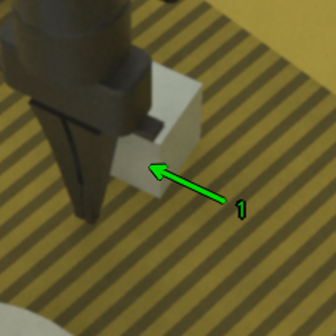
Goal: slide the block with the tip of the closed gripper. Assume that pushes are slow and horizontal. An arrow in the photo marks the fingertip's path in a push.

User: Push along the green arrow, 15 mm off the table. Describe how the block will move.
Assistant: It slides, and turns clockwise by about 30° (seen from above).
